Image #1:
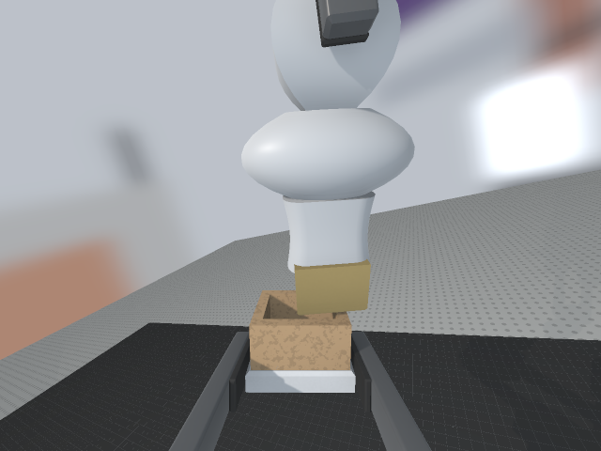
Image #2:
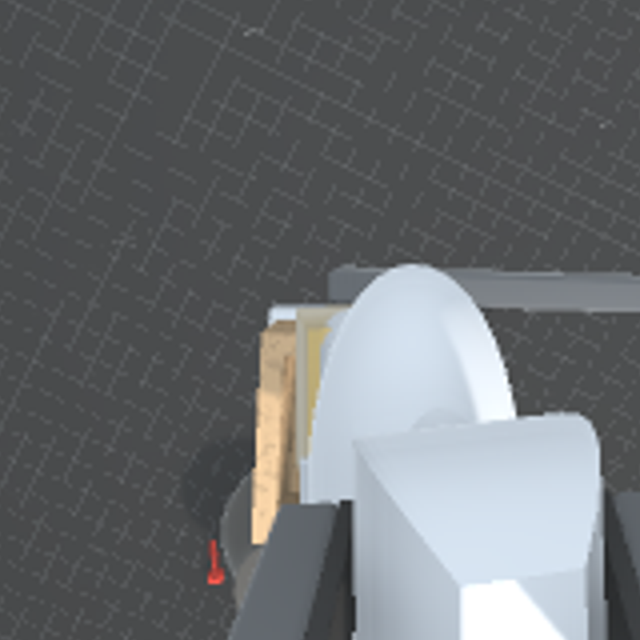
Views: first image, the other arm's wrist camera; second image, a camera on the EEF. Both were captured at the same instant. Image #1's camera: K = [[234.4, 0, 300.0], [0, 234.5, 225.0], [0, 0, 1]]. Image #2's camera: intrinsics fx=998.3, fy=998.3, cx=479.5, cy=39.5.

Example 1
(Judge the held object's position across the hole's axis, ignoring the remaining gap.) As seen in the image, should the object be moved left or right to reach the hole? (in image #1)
Left
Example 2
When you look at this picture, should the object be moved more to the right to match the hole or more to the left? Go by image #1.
left
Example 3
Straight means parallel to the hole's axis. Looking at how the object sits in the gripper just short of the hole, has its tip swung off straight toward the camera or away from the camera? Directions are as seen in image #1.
Its tip has swung 14° away from the camera.
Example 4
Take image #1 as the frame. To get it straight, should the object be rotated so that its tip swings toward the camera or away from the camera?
Toward the camera
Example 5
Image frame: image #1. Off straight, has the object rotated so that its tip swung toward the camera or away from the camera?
Away from the camera
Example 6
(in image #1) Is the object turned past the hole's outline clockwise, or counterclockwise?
counterclockwise
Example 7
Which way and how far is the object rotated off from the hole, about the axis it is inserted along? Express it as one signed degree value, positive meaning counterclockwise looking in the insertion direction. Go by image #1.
+3°
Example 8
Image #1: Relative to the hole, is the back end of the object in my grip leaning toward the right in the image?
No
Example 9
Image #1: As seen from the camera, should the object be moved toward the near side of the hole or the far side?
far
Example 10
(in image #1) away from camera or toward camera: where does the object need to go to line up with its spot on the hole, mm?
away from camera, 1 mm
